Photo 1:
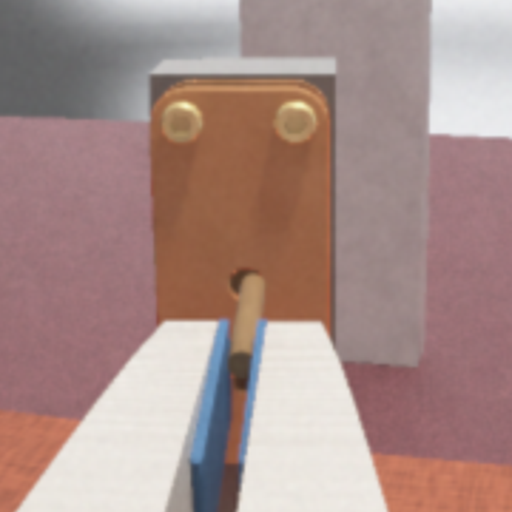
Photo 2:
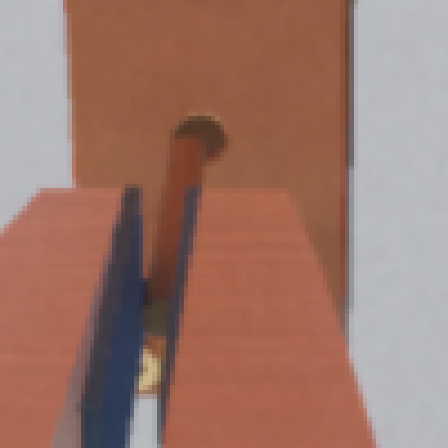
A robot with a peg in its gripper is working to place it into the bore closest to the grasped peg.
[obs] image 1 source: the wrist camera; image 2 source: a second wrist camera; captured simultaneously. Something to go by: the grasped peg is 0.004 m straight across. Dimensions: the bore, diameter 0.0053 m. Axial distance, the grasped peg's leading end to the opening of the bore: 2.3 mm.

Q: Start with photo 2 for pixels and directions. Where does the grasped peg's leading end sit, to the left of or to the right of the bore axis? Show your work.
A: Leading end at (186, 153), bore at (200, 139)
Gap along the axis ≈ 2.3 mm
Pushed straight in, it lands at (188, 144)
Its miss has a component of 12.2 px to the left
Scale that way ≈ 9.45 px/mm
Offset = 12.2 / 9.45 = 1.3 mm
Answer: left
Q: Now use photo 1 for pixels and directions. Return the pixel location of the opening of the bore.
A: (246, 284)
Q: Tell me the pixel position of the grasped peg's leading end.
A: (253, 286)
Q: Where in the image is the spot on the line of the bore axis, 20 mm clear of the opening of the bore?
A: (237, 327)
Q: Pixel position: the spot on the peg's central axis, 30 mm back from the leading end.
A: (243, 355)
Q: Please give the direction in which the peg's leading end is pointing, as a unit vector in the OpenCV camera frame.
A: [-0.01, -0.25, 0.97]
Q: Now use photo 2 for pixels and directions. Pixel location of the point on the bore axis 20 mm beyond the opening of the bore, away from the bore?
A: (191, 229)
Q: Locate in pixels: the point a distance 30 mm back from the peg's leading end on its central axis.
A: (165, 299)
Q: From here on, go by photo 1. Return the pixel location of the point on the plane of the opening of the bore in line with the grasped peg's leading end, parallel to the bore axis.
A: (254, 281)
